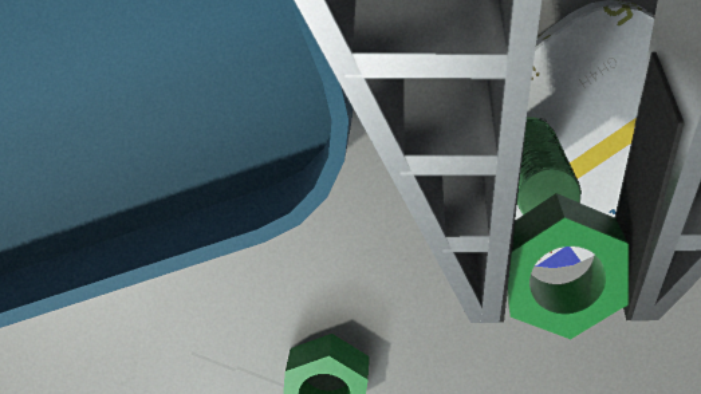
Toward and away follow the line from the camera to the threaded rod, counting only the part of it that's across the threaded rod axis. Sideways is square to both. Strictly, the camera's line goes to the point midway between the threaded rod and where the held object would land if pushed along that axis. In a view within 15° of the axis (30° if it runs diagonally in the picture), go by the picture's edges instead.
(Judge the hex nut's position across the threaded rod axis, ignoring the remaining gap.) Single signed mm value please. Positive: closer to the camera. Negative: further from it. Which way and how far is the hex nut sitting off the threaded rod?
-3.9
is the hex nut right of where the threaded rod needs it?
no
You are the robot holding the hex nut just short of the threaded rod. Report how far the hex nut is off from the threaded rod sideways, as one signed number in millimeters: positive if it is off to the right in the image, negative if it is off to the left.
-1.5 mm
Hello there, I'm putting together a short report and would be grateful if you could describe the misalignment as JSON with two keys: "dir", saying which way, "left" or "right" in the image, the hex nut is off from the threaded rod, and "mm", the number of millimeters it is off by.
{"dir": "left", "mm": 1.5}
